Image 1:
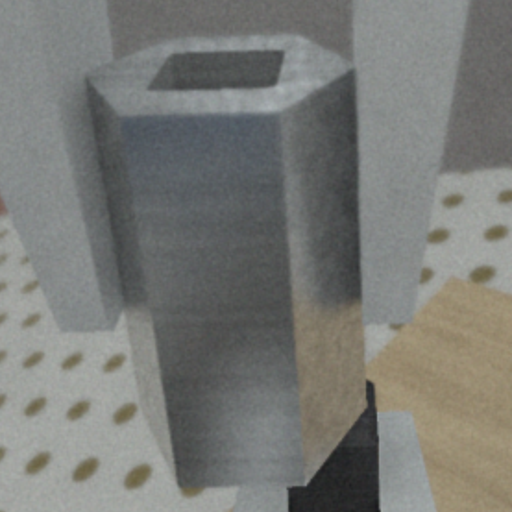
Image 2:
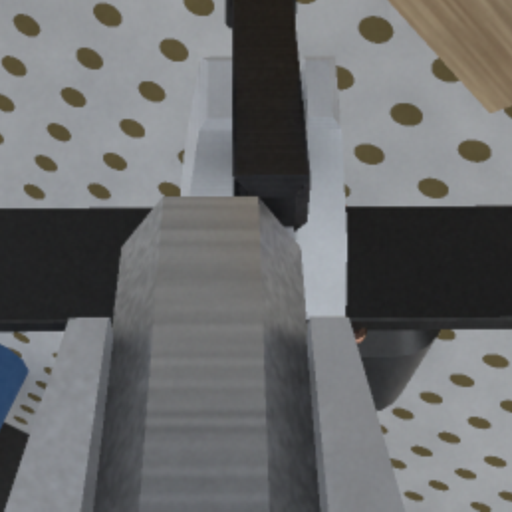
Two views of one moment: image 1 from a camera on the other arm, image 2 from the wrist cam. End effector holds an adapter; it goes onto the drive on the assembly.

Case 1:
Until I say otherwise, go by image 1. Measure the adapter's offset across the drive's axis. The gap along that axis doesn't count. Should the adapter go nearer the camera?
No

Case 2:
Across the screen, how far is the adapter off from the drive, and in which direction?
7.8 mm to the left
